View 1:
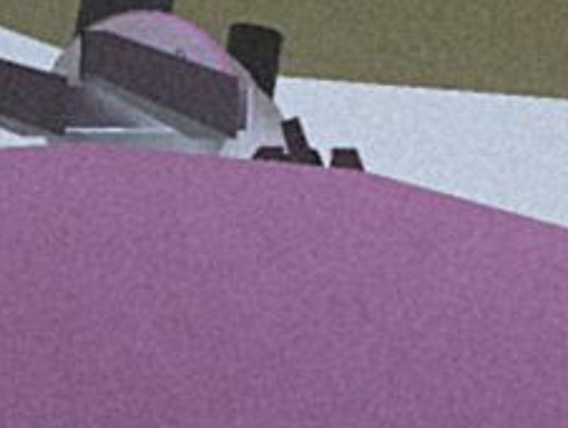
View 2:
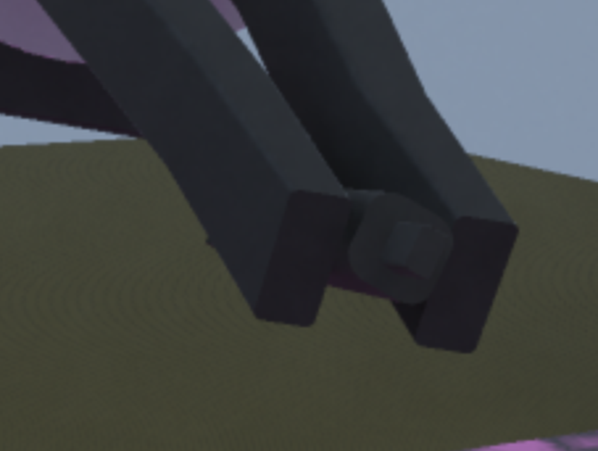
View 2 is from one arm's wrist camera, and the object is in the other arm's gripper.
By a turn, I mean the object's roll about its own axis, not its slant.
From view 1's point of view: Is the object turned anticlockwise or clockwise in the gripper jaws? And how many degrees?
22° anticlockwise
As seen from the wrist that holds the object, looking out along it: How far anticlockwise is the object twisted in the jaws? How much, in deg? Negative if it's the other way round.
22
